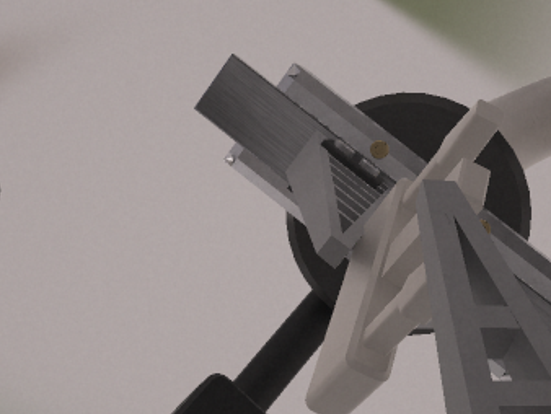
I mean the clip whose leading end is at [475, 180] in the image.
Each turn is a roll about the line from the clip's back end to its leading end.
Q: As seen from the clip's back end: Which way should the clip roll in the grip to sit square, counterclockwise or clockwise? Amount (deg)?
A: 15.9 deg counterclockwise
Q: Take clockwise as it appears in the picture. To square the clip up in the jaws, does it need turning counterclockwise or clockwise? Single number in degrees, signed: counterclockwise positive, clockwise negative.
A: -15.9
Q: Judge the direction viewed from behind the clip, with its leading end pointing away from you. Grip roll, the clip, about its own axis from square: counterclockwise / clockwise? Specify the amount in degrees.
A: 15.9 deg clockwise
